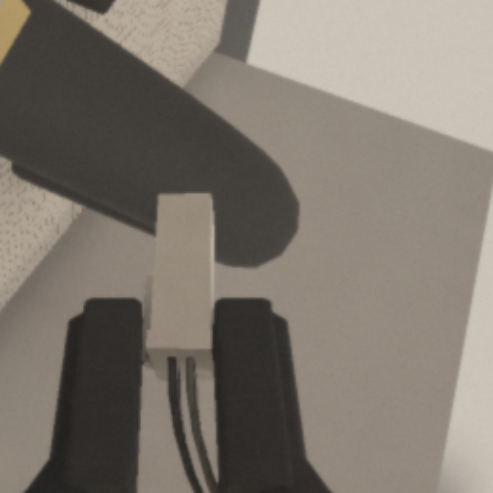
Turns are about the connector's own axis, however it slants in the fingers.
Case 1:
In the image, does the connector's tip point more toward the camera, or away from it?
away

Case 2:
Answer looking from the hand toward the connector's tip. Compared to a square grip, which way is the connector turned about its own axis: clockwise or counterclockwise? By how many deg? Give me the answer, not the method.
4.6° counterclockwise
